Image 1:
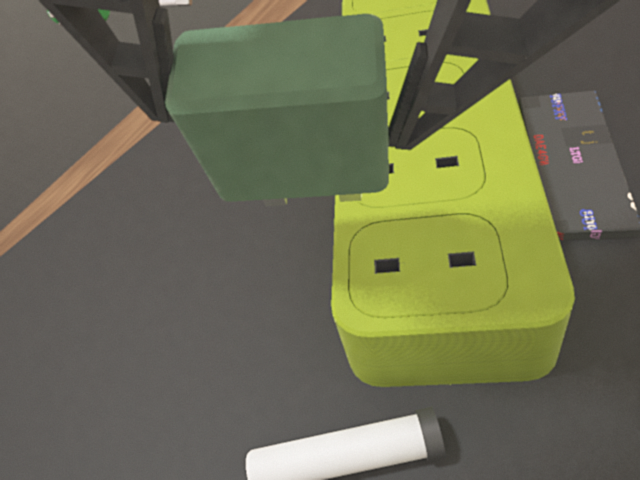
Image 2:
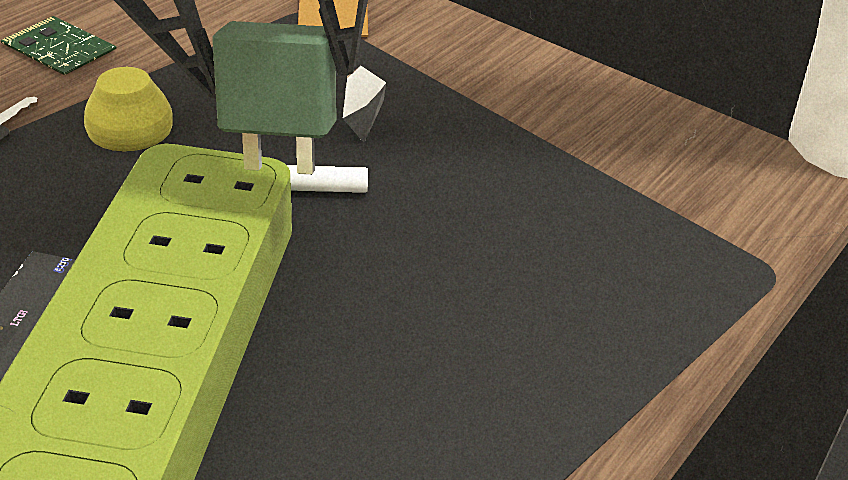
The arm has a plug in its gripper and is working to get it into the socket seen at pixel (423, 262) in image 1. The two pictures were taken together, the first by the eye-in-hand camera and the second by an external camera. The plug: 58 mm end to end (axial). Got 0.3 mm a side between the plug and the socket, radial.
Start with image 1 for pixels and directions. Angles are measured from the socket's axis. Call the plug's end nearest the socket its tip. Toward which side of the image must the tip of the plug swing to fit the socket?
Right
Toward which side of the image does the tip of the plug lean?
Left
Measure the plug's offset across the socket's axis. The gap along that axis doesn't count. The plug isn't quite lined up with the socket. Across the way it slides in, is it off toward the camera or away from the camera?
away
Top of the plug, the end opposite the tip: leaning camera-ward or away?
Camera-ward
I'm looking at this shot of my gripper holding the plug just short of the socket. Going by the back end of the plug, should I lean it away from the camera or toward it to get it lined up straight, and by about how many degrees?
Away from the camera, 15°
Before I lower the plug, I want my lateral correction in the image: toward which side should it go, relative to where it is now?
The right.
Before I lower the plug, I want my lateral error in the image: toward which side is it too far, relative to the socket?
The left.
